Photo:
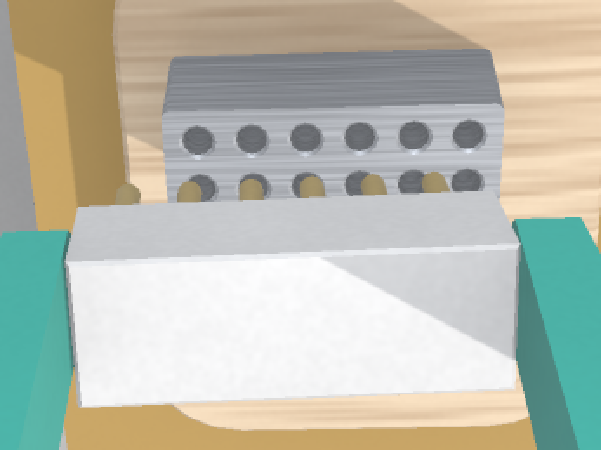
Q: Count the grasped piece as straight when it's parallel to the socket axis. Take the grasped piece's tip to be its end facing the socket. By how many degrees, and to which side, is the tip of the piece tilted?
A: 3° to the left

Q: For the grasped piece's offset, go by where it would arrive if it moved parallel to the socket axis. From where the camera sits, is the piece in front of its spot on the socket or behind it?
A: in front

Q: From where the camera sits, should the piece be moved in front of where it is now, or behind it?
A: behind

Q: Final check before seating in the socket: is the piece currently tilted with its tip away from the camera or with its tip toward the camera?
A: It is tilted with its tip 11° away from the camera.

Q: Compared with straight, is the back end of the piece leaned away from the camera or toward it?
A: Toward the camera

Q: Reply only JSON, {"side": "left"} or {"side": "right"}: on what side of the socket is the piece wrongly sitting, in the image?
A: {"side": "left"}
